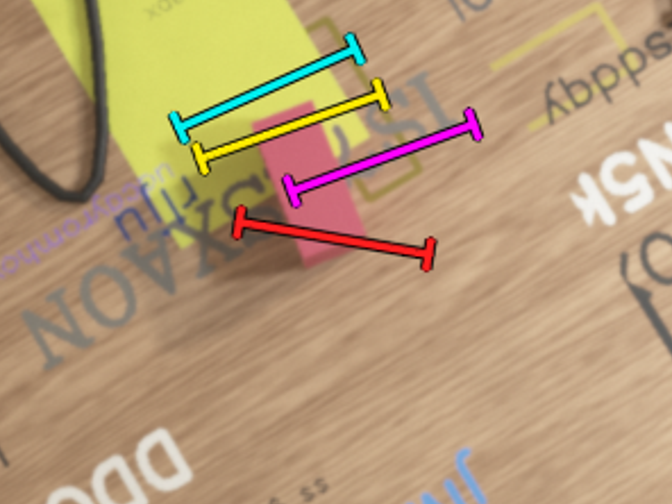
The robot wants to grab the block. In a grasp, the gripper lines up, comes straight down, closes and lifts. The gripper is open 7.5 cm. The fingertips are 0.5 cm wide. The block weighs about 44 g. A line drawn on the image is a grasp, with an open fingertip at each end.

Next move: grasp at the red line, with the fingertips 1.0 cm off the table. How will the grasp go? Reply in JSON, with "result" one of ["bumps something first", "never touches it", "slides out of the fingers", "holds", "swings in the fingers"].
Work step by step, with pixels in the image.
Open fingertips: (239, 222) and (428, 254)
Way in: clear.
The fingers overlap it by 2.6 cm from their tips.
Width at the pads: 3.0 cm
Once gripped, the pads press on it about 10° from head-on.
Weight: about 44 g
Center of mass: (309, 185), 2.1 cm horizontally from the middle of where it's gripped
The pads can hold that.
Answer: {"result": "holds"}
